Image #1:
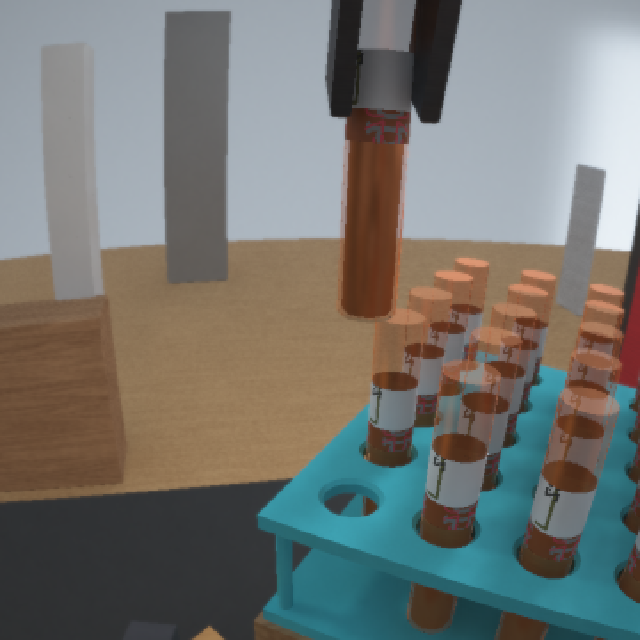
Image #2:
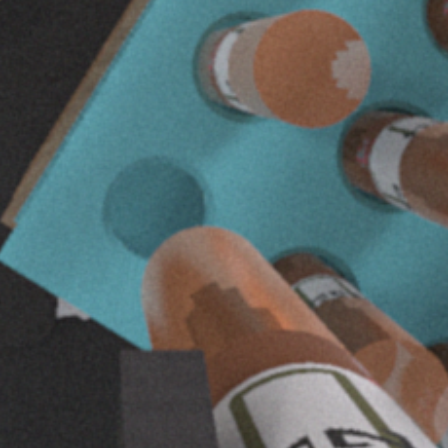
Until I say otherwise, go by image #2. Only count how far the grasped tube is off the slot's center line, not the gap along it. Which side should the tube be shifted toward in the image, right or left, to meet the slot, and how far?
Left, 0.9 mm
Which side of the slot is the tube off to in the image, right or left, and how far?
Right, 0.9 mm
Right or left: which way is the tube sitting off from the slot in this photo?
right
